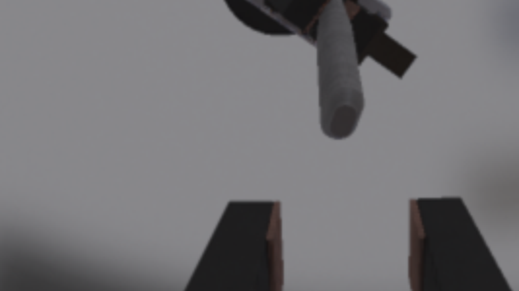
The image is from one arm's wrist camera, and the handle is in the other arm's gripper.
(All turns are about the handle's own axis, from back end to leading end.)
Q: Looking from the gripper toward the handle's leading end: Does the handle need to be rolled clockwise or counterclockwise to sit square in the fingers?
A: Counterclockwise
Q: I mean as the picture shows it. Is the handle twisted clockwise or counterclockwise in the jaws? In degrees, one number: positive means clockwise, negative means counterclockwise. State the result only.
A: -19
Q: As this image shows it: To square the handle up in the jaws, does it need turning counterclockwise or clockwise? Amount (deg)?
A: 19° clockwise
